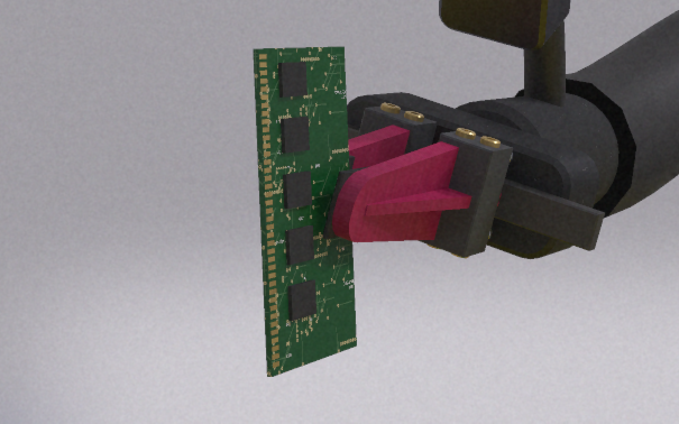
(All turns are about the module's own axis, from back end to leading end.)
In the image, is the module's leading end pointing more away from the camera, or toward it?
toward

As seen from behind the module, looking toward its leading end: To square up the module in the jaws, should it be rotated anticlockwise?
yes

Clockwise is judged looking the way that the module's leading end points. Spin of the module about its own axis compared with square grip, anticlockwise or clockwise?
clockwise

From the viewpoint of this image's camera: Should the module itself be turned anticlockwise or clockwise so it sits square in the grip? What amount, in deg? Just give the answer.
19 degrees clockwise
